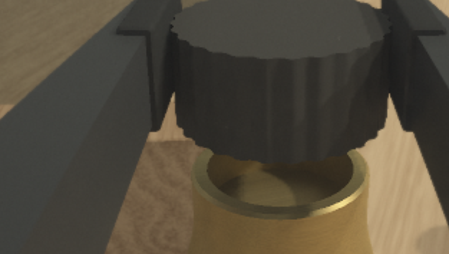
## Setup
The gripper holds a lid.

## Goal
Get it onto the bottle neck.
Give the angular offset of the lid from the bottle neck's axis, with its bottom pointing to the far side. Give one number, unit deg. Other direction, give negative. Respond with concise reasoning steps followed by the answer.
Bottom at [281, 111]
10 mm back along its center line: [281, 64]
If it were straight, that would be at [281, 64]
The difference has a component of 0.0 px to the far side
At about 1.91 px/mm, that's 0.0 / 1.91 = 0.0 mm
Its upper end leans asin(0.0 / 10) = 0° that way
So: 0

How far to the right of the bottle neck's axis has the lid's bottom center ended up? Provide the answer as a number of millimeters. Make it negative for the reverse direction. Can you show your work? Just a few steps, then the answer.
Bottom at [281, 111], bottle neck at [280, 166]
Gap along the axis ≈ 13.4 mm
Pushed straight on, it lands at [281, 170]
Its miss has a component of 0.9 px right
Scale that way ≈ 4.84 px/mm
Offset = 0.9 / 4.84 = 0.2 mm
So: 0.2

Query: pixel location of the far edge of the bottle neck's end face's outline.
[280, 127]

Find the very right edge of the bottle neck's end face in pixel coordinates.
[365, 165]

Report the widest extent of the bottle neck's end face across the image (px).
172 px

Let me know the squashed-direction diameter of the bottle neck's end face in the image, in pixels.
87 px

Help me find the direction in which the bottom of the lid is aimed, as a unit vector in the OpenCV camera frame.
[0.00, 0.95, 0.31]

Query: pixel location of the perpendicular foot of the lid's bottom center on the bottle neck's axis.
[280, 108]
